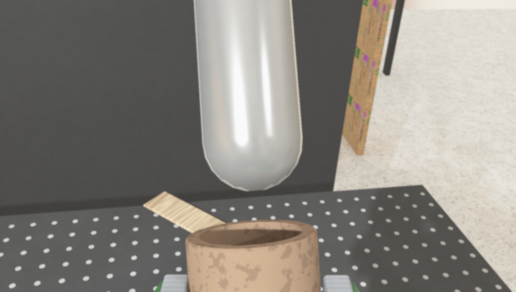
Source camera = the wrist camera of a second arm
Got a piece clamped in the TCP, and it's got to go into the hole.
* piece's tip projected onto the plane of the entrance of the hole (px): [258, 233]
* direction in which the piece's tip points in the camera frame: [0.07, 0.99, -0.09]
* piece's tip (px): [255, 190]
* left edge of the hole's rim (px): [199, 236]
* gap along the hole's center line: 10.2 mm
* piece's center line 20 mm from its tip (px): [250, 106]
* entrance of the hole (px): [251, 232]
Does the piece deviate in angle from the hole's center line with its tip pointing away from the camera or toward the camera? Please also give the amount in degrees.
7 degrees toward
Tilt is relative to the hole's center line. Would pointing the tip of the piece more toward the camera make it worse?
Yes
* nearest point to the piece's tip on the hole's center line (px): [248, 189]
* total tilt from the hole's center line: 7 degrees
